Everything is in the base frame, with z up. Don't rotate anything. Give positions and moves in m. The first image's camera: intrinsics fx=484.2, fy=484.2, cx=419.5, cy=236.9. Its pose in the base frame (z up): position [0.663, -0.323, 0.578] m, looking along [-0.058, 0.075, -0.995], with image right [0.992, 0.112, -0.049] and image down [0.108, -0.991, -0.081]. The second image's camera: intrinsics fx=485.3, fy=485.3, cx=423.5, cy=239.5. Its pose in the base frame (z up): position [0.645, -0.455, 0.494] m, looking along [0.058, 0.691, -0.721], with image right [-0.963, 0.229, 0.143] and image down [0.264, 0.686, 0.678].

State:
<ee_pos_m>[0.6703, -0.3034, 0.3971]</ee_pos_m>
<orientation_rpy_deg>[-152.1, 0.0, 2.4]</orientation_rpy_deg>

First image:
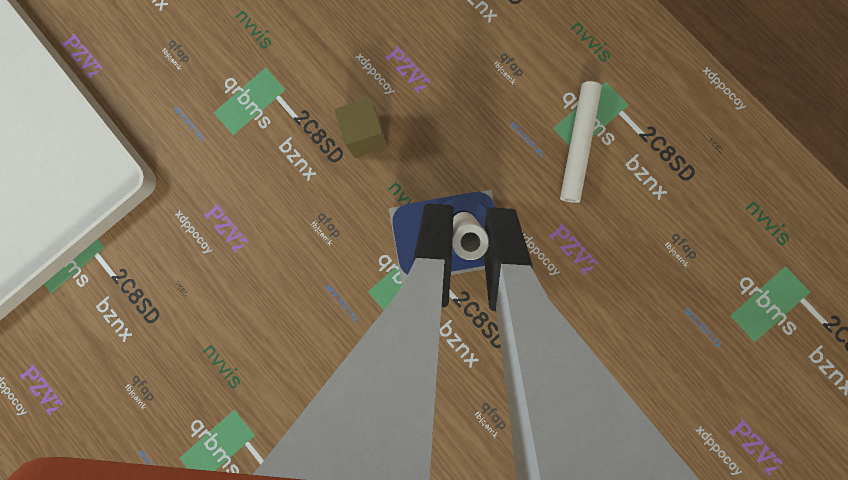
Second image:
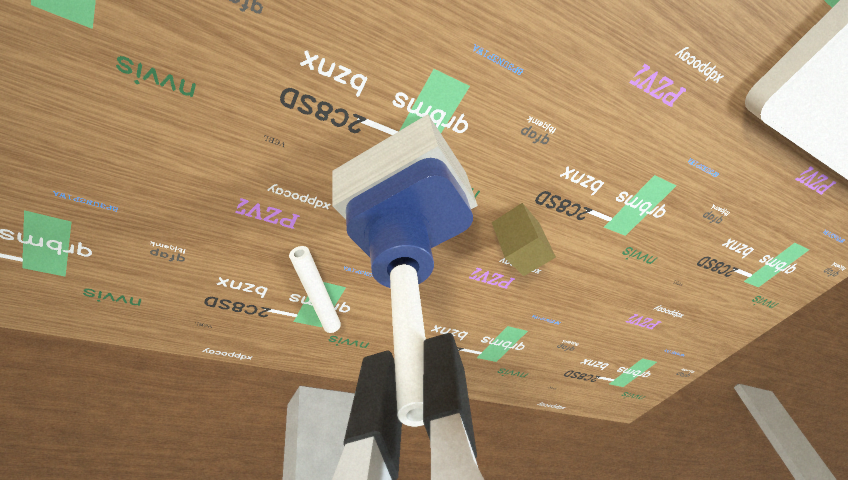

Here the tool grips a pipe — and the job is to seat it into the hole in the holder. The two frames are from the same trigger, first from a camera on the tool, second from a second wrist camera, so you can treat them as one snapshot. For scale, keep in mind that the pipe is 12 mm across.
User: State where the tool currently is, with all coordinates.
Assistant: [0.6703, -0.3034, 0.3971]

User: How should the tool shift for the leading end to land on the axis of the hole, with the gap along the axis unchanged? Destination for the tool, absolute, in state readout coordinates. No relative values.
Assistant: [0.6700, -0.3035, 0.3971]

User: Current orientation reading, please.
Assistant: [-152.1, 0.0, 2.4]
